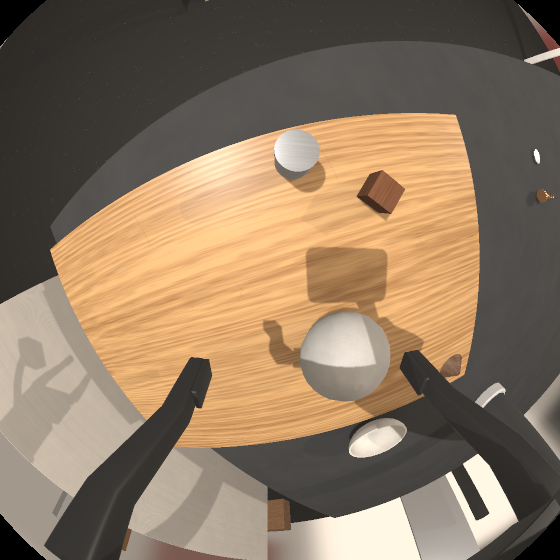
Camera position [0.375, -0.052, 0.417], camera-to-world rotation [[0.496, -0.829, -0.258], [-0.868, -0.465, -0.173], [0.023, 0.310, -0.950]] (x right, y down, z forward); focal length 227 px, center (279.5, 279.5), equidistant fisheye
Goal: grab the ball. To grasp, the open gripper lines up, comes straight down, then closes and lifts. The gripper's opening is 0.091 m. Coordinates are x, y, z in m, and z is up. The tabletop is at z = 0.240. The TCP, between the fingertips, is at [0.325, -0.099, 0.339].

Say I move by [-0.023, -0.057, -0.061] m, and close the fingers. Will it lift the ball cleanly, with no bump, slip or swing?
Yes.

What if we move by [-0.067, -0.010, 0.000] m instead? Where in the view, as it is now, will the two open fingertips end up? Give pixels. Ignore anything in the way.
[193, 436] and [336, 439]

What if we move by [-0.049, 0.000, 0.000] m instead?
[184, 418] and [342, 421]

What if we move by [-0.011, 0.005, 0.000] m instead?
[193, 377] and [380, 373]

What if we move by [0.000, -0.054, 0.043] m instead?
[323, 480] and [485, 428]

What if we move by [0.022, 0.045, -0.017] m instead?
[153, 269] and [348, 269]

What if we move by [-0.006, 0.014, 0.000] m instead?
[180, 361] and [376, 360]

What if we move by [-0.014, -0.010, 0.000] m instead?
[221, 393] and [396, 384]

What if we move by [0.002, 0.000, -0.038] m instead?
[227, 324] and [375, 322]
